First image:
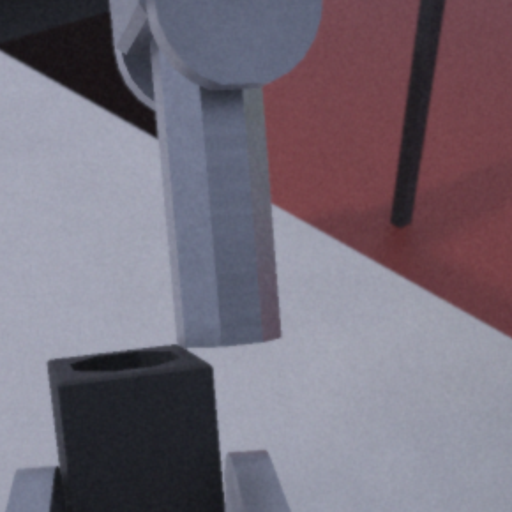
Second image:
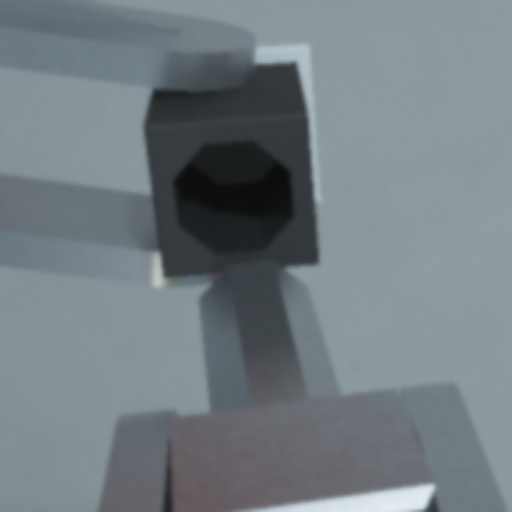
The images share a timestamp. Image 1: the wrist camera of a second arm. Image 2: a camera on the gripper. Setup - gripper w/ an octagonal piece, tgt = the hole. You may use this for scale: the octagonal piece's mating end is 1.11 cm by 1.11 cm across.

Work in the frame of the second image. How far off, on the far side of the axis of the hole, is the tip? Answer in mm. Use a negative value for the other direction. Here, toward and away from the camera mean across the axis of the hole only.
+12.1
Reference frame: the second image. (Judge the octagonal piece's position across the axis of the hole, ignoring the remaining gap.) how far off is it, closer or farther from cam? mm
farther, 12.1 mm
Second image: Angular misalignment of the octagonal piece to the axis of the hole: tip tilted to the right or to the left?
left
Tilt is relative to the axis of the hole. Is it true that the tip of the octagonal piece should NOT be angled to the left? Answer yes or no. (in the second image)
yes
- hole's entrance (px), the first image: (124, 360)
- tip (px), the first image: (229, 341)
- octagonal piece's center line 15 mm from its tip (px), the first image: (217, 208)
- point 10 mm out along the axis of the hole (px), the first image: (115, 269)
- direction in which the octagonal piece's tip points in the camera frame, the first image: [0.09, 0.99, 0.12]
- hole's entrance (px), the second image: (234, 198)
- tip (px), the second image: (255, 312)
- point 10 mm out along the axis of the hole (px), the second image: (234, 233)
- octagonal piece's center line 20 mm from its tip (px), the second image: (274, 406)
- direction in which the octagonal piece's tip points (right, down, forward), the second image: [-0.19, -0.39, 0.90]
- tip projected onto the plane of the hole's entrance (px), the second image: (255, 310)
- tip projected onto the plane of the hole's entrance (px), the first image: (229, 346)
